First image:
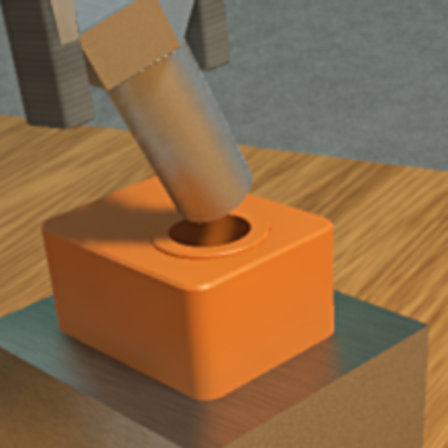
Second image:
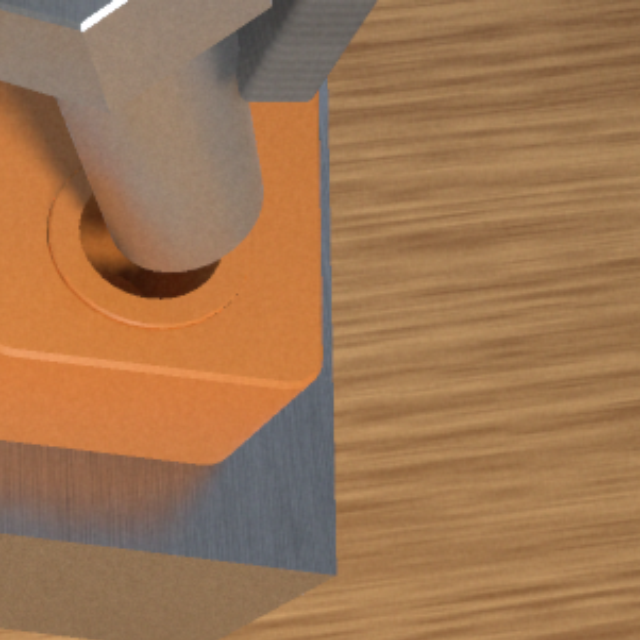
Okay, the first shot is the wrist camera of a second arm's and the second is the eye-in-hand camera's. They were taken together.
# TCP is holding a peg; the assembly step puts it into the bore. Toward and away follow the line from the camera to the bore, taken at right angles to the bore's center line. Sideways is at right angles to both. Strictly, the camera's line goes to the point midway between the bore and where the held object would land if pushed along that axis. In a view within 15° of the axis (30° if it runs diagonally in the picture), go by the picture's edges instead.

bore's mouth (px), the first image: x=209, y=229
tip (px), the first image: x=213, y=190
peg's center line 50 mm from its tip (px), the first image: x=132, y=42
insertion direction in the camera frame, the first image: [0.08, 0.79, 0.60]
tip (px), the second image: x=183, y=205
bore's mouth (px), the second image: x=151, y=234
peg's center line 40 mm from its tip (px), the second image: x=137, y=42
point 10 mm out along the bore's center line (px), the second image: x=174, y=199
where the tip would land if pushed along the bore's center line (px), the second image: x=156, y=246
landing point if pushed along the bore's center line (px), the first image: x=216, y=230
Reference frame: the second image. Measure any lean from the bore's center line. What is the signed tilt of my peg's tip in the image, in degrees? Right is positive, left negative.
23.8°
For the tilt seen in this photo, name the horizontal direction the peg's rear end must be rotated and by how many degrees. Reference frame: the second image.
Right, 23.8°
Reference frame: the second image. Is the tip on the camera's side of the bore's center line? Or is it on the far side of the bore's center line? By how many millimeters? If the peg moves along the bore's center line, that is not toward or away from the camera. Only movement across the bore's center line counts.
camera's side, 1.3 mm
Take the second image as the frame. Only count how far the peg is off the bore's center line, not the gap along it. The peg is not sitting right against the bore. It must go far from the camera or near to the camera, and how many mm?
Far from the camera, by 1.3 mm.
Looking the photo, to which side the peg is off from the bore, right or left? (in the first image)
Right
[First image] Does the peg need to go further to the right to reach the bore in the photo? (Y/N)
N
